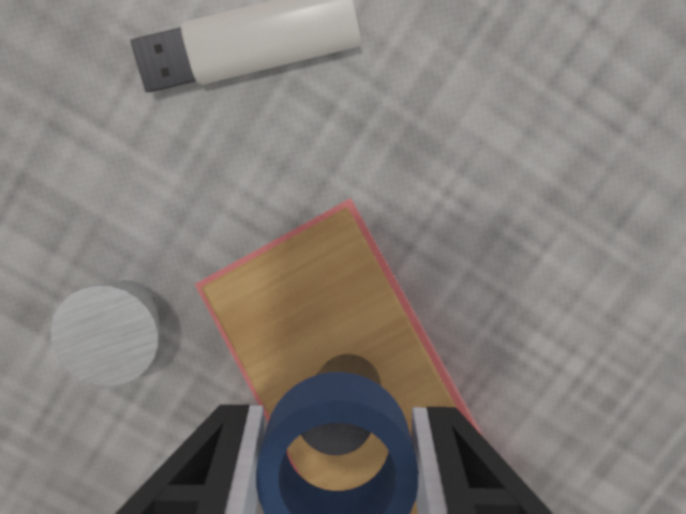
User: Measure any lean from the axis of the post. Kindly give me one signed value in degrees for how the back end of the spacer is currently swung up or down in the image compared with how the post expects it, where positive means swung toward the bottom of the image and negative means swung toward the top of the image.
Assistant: +7°
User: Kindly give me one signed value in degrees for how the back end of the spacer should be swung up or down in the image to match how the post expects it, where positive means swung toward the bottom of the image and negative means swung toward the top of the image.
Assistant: -7°
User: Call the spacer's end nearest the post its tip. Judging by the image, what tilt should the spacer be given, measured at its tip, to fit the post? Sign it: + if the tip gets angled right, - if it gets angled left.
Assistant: 6°
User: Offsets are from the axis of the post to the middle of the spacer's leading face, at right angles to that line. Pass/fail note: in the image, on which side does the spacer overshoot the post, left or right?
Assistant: Right
